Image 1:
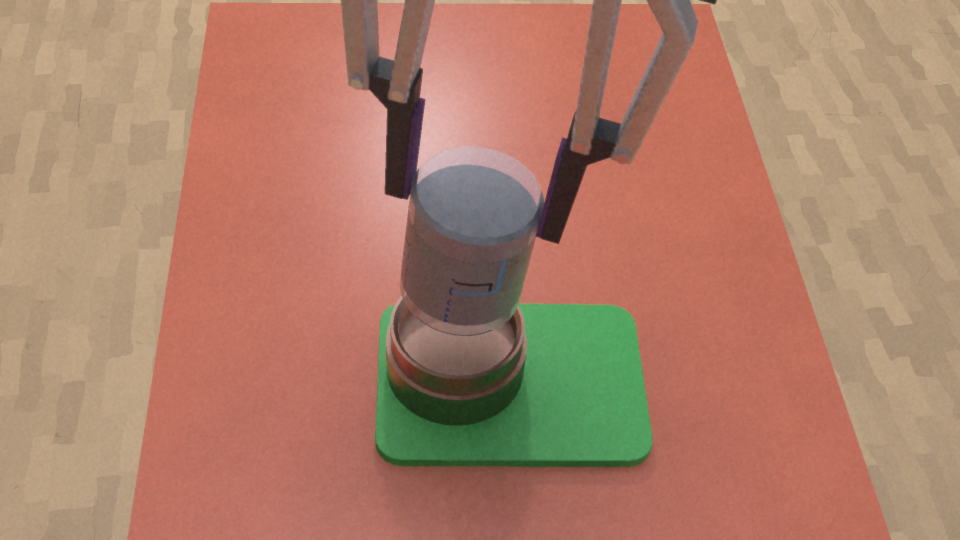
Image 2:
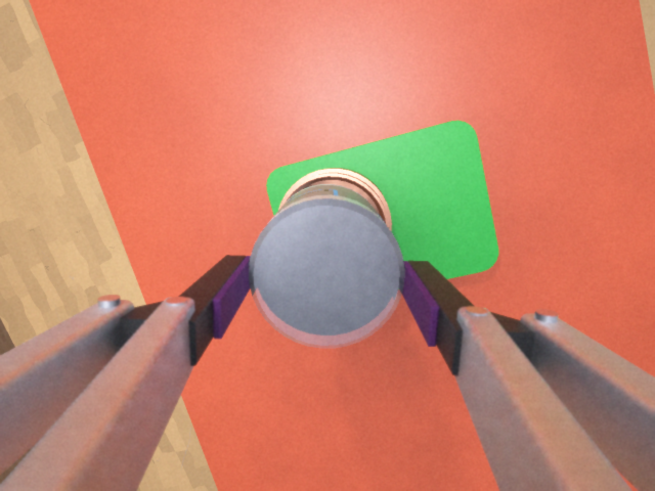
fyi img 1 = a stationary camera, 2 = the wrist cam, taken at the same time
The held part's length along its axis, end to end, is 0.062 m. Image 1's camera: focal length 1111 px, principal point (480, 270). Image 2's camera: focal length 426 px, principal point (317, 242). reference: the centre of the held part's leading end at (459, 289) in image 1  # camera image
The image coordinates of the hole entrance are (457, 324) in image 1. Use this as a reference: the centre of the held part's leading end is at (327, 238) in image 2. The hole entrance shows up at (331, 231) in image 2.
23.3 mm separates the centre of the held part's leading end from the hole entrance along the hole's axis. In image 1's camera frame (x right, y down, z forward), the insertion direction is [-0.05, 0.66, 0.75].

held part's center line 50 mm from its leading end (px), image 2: (326, 268)
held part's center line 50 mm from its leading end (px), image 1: (474, 210)
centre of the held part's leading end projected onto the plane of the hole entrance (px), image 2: (331, 230)
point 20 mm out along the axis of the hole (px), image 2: (327, 238)

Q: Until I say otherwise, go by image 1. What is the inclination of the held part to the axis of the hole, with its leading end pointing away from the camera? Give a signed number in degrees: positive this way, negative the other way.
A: 2

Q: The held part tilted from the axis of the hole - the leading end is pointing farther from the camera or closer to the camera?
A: farther
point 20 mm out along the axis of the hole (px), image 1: (459, 295)

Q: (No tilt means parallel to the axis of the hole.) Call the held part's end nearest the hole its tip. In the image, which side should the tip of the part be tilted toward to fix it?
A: Right

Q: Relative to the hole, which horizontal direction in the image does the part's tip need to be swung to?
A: Right
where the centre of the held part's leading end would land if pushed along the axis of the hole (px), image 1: (457, 323)
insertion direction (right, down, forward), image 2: [0.11, -0.20, 0.97]

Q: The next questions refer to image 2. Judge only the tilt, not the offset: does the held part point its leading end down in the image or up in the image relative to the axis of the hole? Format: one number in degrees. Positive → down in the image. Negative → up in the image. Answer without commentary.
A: -1
